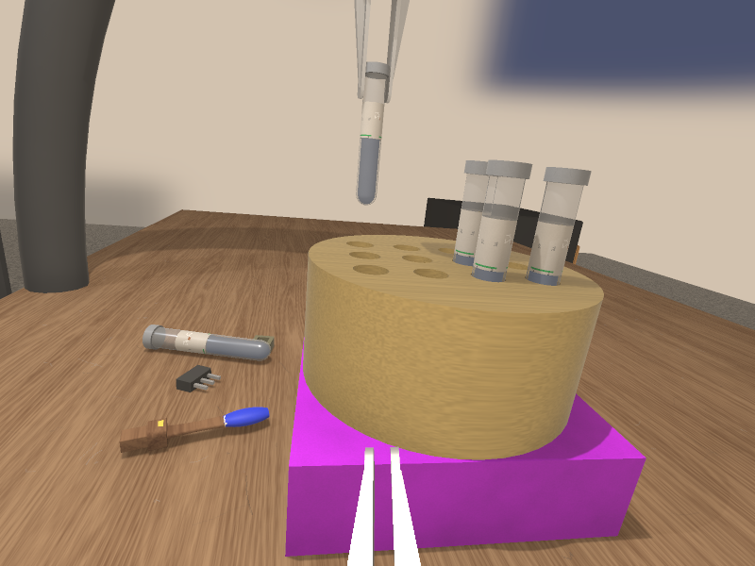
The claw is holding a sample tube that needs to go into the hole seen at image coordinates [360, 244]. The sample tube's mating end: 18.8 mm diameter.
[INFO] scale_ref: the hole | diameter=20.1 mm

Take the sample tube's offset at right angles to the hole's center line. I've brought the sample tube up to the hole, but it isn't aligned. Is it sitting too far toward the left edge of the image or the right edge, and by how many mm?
The right edge, 1.4 mm

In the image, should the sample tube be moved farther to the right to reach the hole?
No

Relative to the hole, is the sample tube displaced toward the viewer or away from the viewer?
Away from the viewer

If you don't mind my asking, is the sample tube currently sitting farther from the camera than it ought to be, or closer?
farther
